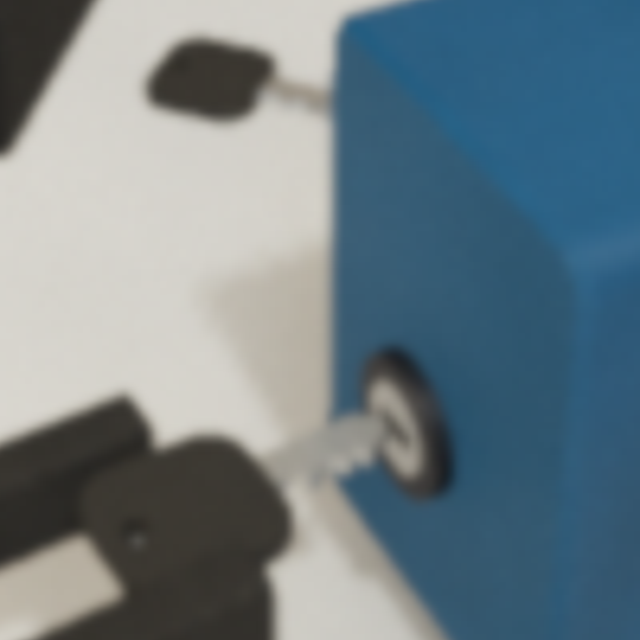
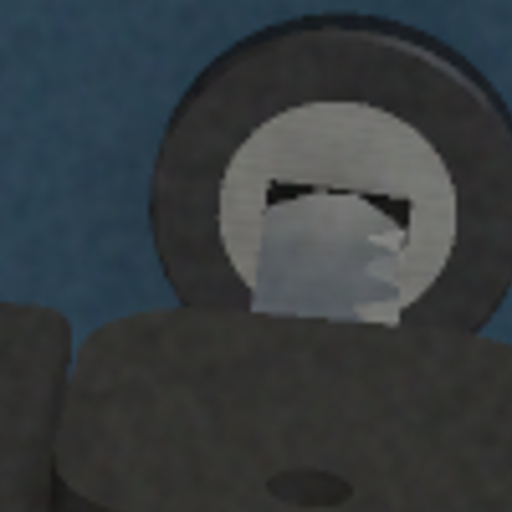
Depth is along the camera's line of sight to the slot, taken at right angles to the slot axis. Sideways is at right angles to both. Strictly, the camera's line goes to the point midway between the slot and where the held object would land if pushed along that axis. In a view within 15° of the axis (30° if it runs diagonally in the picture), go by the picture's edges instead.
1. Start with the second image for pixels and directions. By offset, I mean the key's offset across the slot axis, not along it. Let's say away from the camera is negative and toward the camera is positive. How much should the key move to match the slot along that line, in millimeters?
-0.6 mm
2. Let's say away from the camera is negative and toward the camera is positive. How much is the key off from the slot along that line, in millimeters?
+0.6 mm
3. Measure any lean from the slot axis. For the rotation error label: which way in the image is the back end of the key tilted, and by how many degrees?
Right, 3°
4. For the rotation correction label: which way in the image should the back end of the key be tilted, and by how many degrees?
Left, 3°
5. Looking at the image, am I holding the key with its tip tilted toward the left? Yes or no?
Yes
